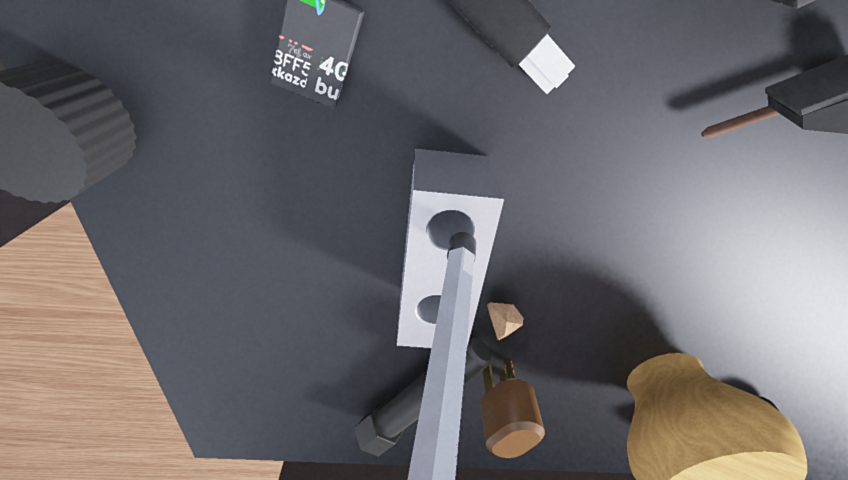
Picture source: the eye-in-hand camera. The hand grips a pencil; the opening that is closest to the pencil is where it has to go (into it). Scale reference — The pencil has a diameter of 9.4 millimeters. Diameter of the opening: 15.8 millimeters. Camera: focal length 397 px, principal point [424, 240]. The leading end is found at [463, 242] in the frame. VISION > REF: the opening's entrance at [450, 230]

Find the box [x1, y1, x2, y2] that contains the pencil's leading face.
[452, 232, 473, 250]

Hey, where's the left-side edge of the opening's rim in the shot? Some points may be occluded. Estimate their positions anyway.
[427, 233]

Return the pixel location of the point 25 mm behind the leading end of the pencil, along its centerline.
[456, 289]

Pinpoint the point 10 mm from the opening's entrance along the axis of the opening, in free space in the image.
[452, 247]

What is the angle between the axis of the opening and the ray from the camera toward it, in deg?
33

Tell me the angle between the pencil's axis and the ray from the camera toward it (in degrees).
34

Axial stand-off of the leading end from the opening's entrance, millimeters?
1.7 mm

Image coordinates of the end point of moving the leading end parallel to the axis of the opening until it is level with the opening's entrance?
[462, 239]

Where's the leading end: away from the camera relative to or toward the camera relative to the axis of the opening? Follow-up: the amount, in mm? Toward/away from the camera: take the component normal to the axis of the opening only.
4.1 mm away

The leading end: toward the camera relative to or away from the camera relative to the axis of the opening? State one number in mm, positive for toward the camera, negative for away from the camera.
-4.1

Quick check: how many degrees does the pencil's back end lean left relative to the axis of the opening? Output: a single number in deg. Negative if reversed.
+9

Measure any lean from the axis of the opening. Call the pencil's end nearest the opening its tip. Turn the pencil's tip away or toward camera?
toward

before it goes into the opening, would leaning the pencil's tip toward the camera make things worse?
no
